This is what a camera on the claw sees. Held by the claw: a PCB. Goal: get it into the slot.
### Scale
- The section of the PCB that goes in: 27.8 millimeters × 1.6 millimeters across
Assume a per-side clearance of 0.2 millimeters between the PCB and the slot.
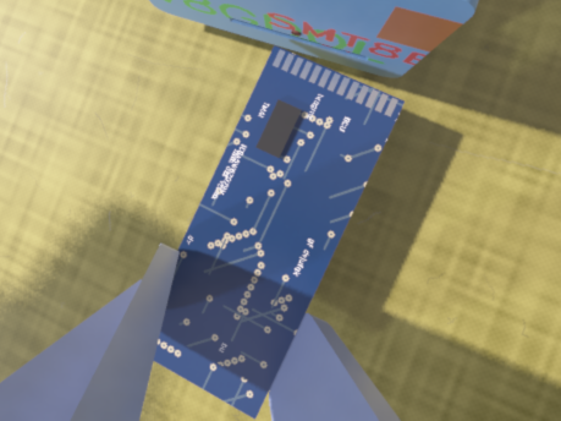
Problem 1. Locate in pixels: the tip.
(337, 73)
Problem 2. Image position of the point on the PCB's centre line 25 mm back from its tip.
(284, 184)
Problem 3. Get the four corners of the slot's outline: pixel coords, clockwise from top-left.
(231, 18), (366, 57), (364, 59), (232, 21)
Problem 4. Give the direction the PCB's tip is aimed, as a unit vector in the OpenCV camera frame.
[0.43, -0.90, 0.00]
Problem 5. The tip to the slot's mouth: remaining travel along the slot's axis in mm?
4.0 mm
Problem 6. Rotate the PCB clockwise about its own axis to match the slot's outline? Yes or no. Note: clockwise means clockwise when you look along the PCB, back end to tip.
no
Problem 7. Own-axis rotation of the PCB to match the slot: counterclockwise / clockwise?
counterclockwise
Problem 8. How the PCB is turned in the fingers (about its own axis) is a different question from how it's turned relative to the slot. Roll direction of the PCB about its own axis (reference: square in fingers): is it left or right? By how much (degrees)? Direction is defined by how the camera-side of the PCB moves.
left, 8 degrees
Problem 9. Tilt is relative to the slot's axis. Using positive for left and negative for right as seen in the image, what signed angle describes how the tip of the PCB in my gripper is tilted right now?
-6°
